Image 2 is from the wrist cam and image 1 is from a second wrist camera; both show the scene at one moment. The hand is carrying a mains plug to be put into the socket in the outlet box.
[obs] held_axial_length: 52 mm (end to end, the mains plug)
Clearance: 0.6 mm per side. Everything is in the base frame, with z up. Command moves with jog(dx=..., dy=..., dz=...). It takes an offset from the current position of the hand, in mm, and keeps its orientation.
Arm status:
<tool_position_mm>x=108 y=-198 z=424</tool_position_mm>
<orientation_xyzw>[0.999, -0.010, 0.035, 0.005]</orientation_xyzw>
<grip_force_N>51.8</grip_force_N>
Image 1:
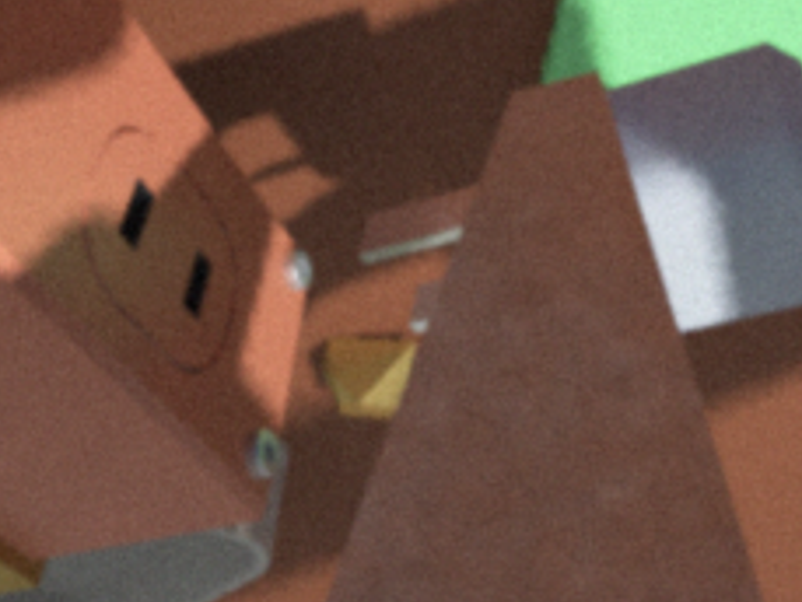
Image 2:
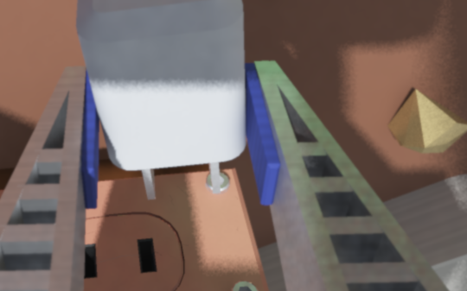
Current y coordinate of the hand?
-198 mm
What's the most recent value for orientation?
[0.999, -0.010, 0.035, 0.005]
